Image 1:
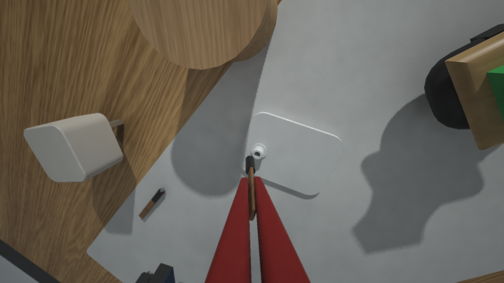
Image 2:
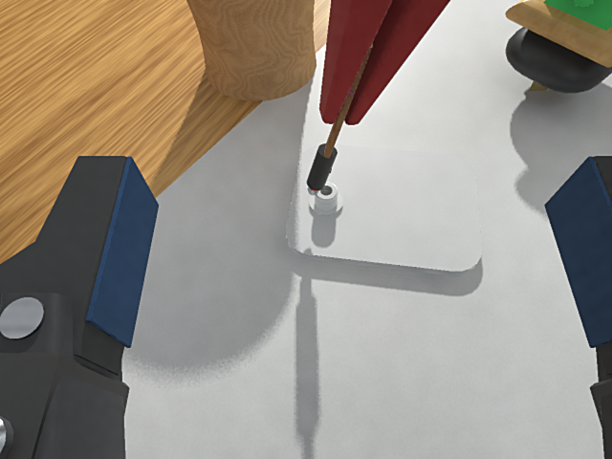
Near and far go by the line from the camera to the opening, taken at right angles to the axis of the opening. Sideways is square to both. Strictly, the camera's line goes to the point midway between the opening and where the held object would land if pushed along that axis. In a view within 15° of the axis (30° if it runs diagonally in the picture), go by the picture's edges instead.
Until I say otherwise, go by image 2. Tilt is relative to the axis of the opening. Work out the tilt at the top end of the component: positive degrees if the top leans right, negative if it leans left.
+14.6°

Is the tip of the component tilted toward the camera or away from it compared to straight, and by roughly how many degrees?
Toward the camera, 2.1°

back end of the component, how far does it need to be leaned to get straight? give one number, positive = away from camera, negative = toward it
-2.1°

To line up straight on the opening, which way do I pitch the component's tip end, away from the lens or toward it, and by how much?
Away from the lens, 2.1°

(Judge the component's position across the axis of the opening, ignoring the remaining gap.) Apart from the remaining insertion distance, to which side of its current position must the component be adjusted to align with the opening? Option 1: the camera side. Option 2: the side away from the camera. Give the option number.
2

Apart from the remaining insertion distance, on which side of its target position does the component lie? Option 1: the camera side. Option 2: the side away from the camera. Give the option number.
1

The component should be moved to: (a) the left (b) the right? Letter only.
b

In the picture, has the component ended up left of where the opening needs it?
Yes
